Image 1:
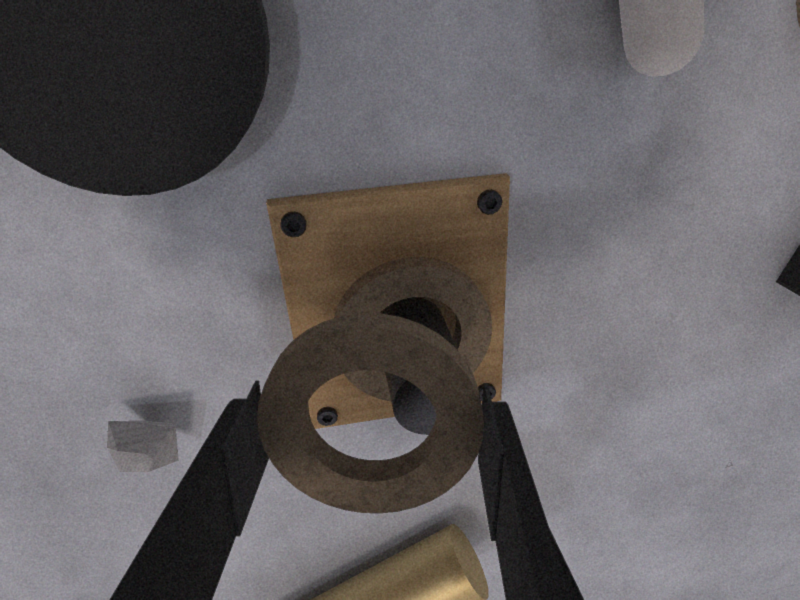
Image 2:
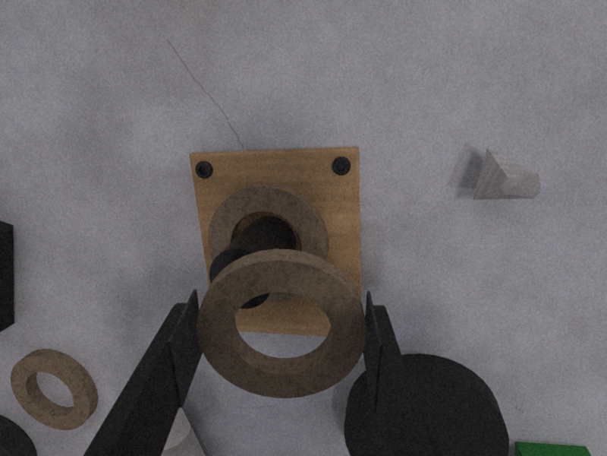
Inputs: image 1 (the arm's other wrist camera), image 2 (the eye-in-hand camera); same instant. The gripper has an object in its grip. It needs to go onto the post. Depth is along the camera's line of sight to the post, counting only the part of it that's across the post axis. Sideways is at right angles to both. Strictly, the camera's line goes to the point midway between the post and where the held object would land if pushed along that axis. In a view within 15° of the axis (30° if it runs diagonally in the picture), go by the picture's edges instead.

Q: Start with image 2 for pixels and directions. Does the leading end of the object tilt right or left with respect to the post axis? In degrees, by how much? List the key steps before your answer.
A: Leading end at (283, 320)
10 mm back along its center line: (280, 345)
If it were straight, that would be at (273, 342)
The difference has a component of 8.0 px right
At about 4.15 px/mm, that's 8.0 / 4.15 = 1.9 mm
Its back end leans asin(1.9 / 10) = 11° that way, so its leading end points left
=> 11 degrees left
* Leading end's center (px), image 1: (372, 409)
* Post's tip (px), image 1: (434, 402)
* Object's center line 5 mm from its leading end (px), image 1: (370, 424)
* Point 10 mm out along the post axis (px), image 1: (444, 434)
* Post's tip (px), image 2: (240, 279)
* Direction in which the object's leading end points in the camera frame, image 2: [0.02, -0.40, 0.91]
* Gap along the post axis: 7.8 mm
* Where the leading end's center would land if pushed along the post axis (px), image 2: (289, 305)
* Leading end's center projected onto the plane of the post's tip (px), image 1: (368, 384)

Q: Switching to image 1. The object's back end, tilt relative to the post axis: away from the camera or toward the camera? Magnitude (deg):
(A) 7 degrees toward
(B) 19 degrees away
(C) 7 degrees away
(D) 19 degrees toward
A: A

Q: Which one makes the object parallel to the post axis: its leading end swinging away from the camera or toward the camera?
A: Toward
